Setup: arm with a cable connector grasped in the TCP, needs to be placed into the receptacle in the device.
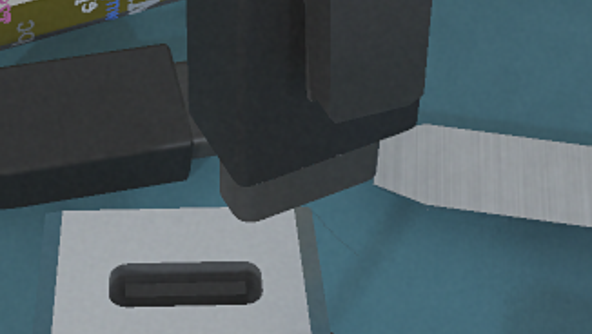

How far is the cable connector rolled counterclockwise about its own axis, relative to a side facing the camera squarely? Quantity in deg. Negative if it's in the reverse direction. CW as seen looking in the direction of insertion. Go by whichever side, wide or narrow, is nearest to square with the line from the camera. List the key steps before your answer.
Across its tip, its midline runs from [227, 207] to [367, 156]
Square to the camera, that would run from [219, 176] to [378, 186]
So it's rolled about 31° counterclockwise
=> 31
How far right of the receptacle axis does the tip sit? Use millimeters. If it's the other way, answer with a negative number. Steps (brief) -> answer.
Tip at [298, 181], receptacle at [185, 283]
Gap along the axis ≈ 13.6 mm
Pushed straight in, it lands at [294, 281]
Its miss has a component of 109.3 px right
Scale that way ≈ 9.46 px/mm
Offset = 109.3 / 9.46 = 11.6 mm
=> 11.6
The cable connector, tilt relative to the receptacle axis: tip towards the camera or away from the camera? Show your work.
If it were straight, the cable connector would be seen about 51° from end-on
It's seen about 43° from end-on
Its back end leans 51 - 43 = 8° towards the camera, so its tip points away from the camera
=> away
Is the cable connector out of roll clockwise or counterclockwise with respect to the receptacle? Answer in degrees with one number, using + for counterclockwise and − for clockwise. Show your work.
Across its tip, its midline runs from [227, 207] to [367, 156]
Matched to the receptacle, that would run from [219, 183] to [378, 179]
So it's rolled about 23° counterclockwise
=> 23
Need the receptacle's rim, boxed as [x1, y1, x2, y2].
[108, 261, 262, 307]
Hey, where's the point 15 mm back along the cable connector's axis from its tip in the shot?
[304, 70]
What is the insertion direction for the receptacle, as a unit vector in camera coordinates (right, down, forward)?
[0.02, 0.86, 0.51]
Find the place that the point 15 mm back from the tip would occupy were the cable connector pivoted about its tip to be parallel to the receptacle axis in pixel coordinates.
[303, 57]
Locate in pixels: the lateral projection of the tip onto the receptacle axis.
[183, 183]
